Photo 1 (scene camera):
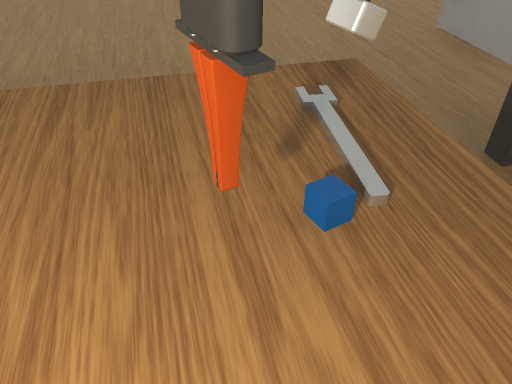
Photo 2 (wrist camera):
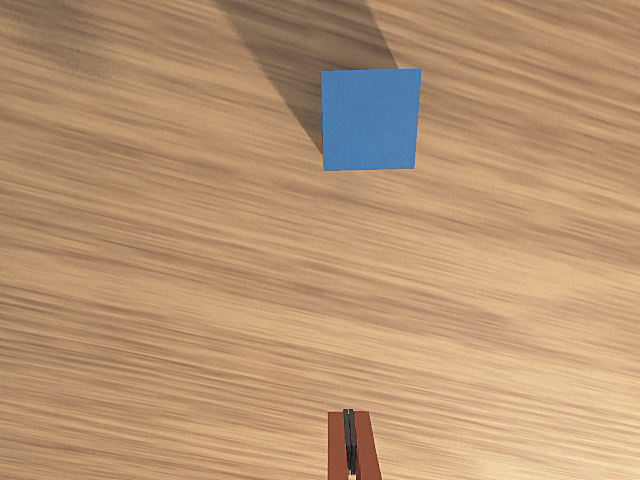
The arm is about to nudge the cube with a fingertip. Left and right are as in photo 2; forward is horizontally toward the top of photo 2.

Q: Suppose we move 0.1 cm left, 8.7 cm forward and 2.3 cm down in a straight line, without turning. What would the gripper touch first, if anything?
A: Nothing
